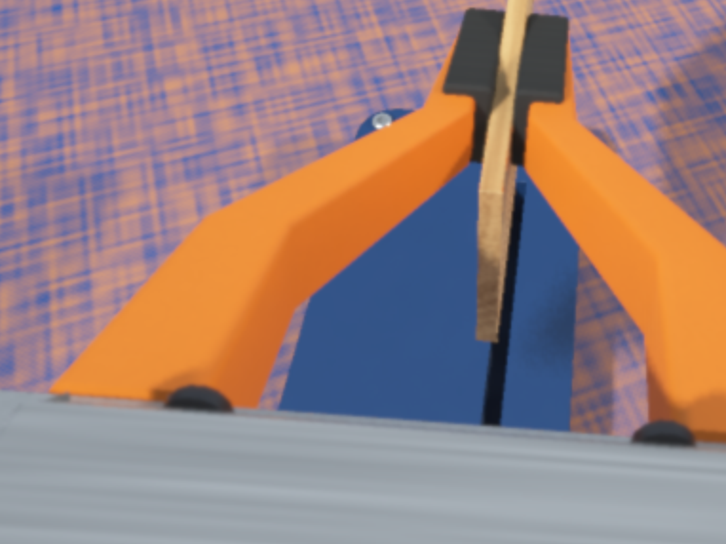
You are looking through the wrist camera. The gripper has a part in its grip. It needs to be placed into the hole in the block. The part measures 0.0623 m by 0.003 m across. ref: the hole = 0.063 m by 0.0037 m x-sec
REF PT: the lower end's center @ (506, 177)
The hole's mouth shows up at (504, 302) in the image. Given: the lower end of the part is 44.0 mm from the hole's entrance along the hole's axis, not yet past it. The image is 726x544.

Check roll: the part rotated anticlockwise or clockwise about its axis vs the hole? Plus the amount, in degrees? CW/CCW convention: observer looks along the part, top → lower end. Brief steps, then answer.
Across its lower end, its midline runs from (498, 177) to (515, 178)
Matched to the hole, that would run from (498, 177) to (515, 178)
So it's rolled about 0°
Final answer: 0°
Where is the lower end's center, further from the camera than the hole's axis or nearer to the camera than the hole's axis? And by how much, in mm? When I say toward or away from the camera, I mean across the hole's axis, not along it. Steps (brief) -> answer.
Lower end at (506, 177), hole at (504, 302)
Gap along the axis ≈ 44.0 mm
Pushed straight in, it lands at (500, 313)
Its miss has a component of 11.4 px nearer to the camera
Scale that way ≈ 4.35 px/mm
Offset = 11.4 / 4.35 = 2.6 mm
Final answer: Nearer, 2.6 mm
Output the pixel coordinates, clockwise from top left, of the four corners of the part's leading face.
(515, 52), (530, 54), (496, 342), (476, 341)
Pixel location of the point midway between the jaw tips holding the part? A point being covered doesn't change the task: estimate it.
(515, 45)
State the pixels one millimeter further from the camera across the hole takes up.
4.3
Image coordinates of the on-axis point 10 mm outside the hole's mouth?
(506, 275)
